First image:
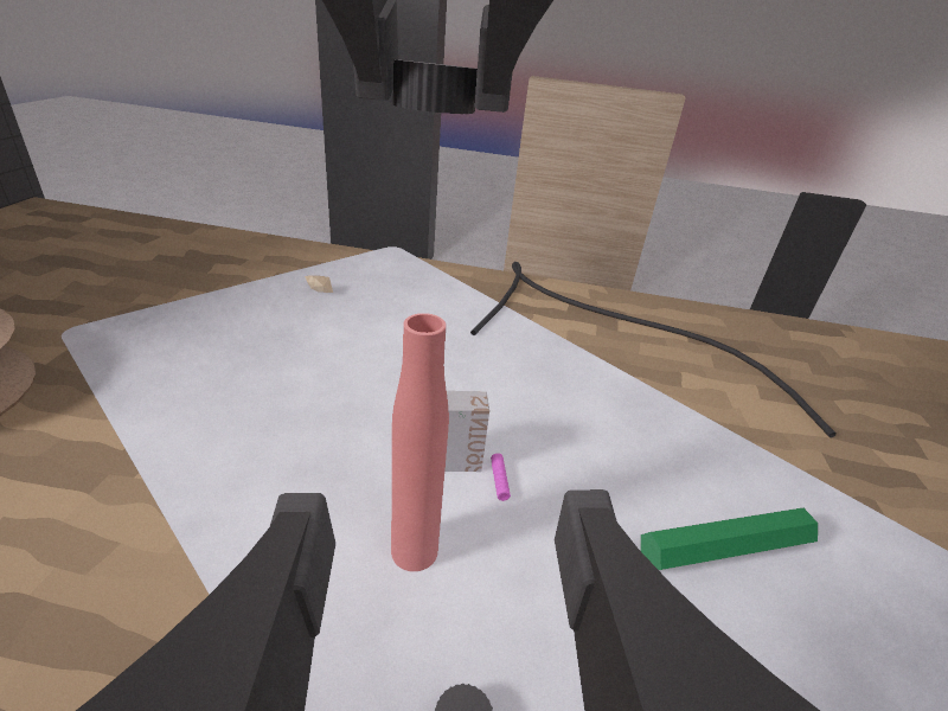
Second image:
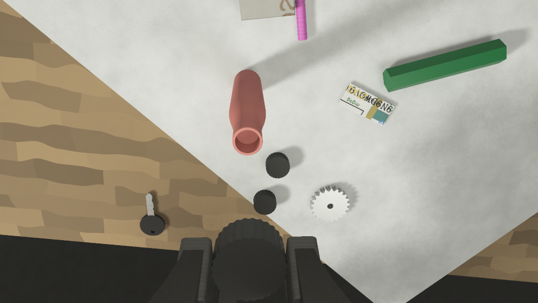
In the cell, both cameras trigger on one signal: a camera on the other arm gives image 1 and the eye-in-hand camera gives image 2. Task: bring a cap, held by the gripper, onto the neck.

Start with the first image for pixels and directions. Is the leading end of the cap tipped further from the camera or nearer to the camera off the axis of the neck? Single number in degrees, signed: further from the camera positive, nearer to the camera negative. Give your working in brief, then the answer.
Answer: If it were straight, the cap would be seen about 81° from end-on
It's seen about 86° from end-on
Its tail end leans 86 - 81 = 5° further from the camera, so its leading end points nearer to the camera
Answer: -5

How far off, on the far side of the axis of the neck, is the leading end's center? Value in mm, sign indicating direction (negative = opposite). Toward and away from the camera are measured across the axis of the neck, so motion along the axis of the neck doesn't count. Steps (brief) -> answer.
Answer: The first image: leading end at (434, 108), neck at (425, 323)
The second image: leading end at (249, 248), neck at (247, 141)
Let g be the gap along the axis, d the offset away from the first image's camera, and s the offset to the right in the first image
s ≈ -0.1 mm
In the first image it looks 60.4 mm out along the axis: 0.86 g + 0.51 d = 60.4
In the second image it looks 35.3 mm out along the axis: 0.38 g - 0.92 d - 0.09 s = 35.3
Solving: g = 74.7 mm, d = -7.5 mm
Answer: -7.5
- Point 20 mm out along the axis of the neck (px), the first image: (427, 274)
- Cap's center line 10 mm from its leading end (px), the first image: (436, 68)
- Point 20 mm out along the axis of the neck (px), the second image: (247, 157)
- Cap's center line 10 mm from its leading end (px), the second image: (249, 268)
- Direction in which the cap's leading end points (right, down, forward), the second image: [-0.06, -0.32, 0.95]
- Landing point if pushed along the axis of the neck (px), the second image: (248, 154)
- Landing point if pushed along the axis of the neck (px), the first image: (424, 334)
